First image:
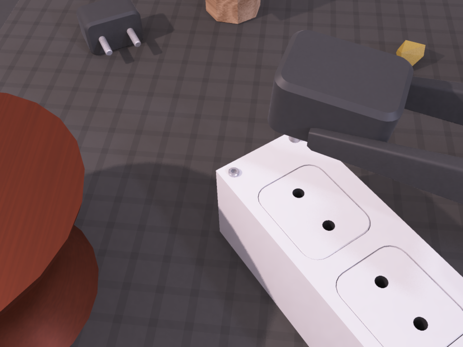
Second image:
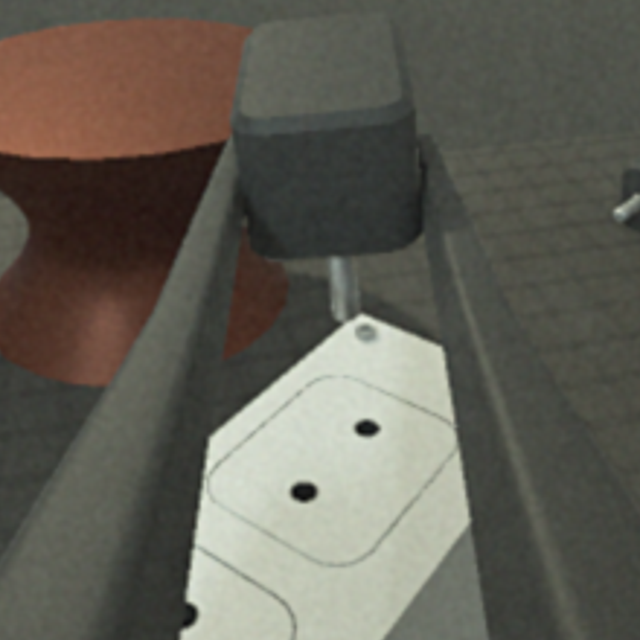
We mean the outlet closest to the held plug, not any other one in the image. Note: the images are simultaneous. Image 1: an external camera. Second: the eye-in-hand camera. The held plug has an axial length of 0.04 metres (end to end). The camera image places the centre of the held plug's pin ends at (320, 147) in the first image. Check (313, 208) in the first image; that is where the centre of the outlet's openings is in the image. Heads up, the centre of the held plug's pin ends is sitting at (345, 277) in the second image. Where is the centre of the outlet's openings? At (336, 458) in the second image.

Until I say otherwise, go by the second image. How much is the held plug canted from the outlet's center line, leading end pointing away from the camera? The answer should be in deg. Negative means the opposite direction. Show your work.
If it were straight, the held plug would be seen about 58° from end-on
It's seen about 53° from end-on
Its top leans 58 - 53 = 5° towards the camera, so its leading end points away from the camera
So: +5
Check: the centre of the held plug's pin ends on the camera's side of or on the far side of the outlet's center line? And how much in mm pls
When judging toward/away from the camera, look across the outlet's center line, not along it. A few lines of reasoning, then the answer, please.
The second image: leading end at (345, 277), outlet at (336, 458)
The first image: leading end at (320, 147), outlet at (313, 208)
Let g be the gap along the axis, d the offset away from the second image's camera, and s the offset to the right in the second image
s ≈ 1.3 mm
In the second image it looks 27.6 mm out along the axis: 0.75 g + 0.66 d = 27.6
In the first image it looks -1.4 mm across the axis (right is positive): -0.99 d + 0.13 s = -1.4
Solving: g = 35.4 mm, d = 1.6 mm
So: far side, 1.6 mm
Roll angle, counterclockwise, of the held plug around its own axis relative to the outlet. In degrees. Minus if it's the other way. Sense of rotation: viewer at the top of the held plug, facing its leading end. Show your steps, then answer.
Across its leading end, its midline runs from (333, 278) to (358, 276)
Matched to the outlet, that would run from (335, 273) to (356, 281)
So it's rolled about 36° counterclockwise
So: +36
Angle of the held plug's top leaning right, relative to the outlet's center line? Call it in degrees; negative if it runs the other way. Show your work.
Leading end at (345, 277)
30 mm back along its center line: (327, 117)
If it were straight, that would be at (347, 108)
The difference has a component of 19.4 px left
At about 6.49 px/mm, that's 19.4 / 6.49 = 3.0 mm
Its top leans asin(3.0 / 30) = 6° that way, so its leading end points right
So: -6
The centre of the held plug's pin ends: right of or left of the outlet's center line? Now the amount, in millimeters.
right, 1.3 mm
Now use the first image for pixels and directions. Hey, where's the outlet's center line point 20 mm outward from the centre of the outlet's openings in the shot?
(318, 178)
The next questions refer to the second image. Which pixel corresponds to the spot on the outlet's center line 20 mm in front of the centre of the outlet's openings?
(337, 361)
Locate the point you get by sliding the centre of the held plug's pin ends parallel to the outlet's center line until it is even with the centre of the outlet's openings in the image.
(344, 452)
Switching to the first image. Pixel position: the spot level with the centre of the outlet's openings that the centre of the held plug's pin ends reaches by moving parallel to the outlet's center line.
(310, 205)
